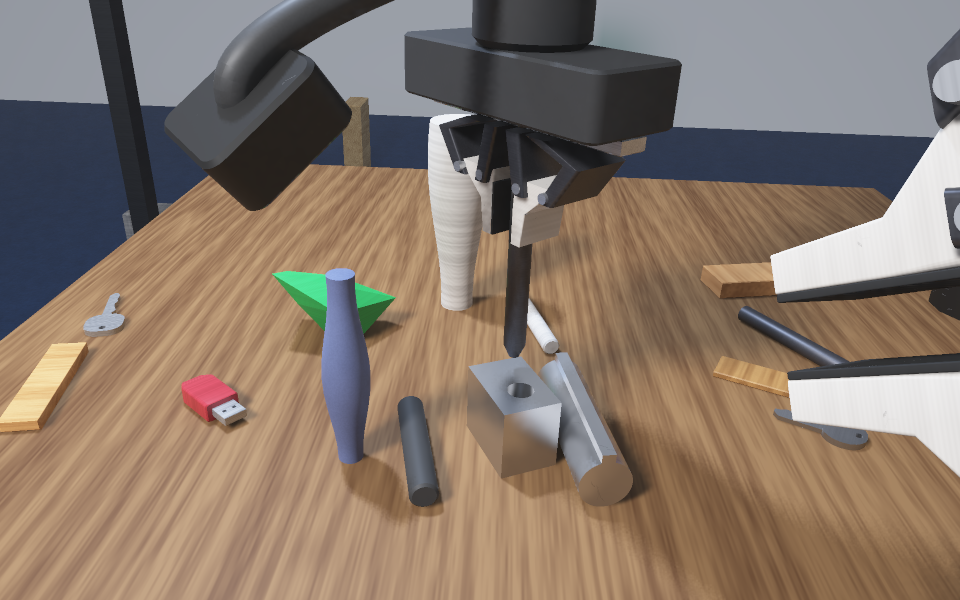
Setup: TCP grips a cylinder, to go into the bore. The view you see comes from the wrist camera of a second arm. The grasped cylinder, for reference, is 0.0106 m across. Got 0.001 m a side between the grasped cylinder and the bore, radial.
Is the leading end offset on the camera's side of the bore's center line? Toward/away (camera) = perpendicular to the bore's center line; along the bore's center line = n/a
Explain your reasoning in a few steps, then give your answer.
Leading end at (513, 355), bore at (520, 390)
Gap along the axis ≈ 7.3 mm
Pushed straight in, it lands at (513, 368)
Its miss has a component of 21.6 px away from the camera
Scale that way ≈ 1.15 px/mm
Offset = 21.6 / 1.15 = 18.8 mm
Answer: no
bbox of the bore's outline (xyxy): [507, 382, 534, 398]
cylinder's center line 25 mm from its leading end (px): (516, 308)
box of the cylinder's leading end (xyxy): [508, 352, 519, 357]
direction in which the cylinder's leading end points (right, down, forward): [-0.03, 0.89, 0.45]
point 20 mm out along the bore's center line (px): (523, 352)
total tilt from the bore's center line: 0°
